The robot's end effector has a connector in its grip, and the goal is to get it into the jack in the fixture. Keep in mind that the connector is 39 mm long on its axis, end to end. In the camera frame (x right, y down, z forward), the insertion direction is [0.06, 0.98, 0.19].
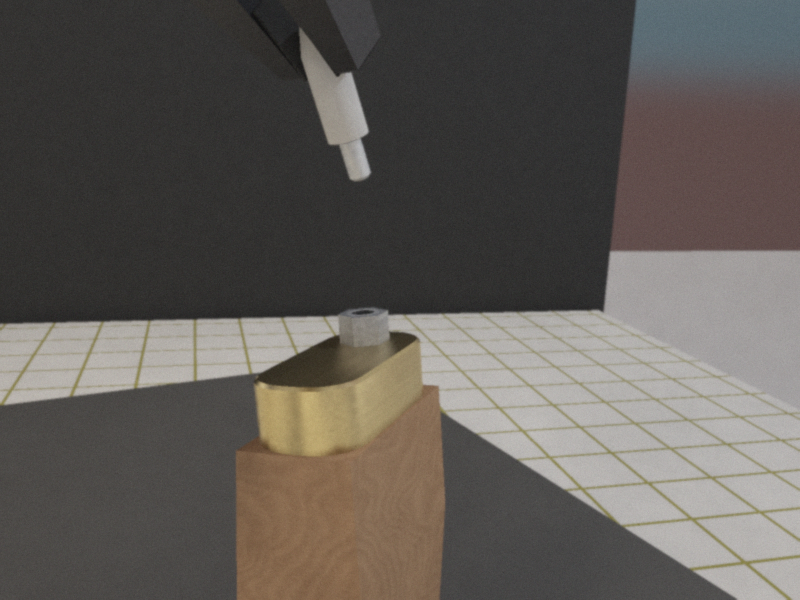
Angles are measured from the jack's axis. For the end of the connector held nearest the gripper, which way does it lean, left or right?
left

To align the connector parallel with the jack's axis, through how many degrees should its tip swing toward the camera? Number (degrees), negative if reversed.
15

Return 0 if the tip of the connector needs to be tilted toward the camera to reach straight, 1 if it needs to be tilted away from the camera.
0

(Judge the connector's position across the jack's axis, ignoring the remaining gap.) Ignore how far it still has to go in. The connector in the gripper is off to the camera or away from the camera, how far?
Away from the camera, 2.0 mm.

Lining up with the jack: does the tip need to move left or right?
Left

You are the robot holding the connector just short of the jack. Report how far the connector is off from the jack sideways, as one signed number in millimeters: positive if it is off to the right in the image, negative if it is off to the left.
+1.9 mm
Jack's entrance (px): (362, 312)
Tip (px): (361, 178)
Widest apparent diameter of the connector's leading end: 15 px
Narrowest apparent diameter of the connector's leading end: 4 px
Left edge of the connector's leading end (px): (353, 180)
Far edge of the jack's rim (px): (362, 310)
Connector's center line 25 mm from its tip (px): (331, 81)
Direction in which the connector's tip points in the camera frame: [0.26, 0.86, 0.43]
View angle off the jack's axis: 79°
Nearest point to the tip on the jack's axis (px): (353, 178)
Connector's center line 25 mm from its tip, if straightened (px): (354, 76)
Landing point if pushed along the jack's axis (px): (370, 310)
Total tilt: 19°
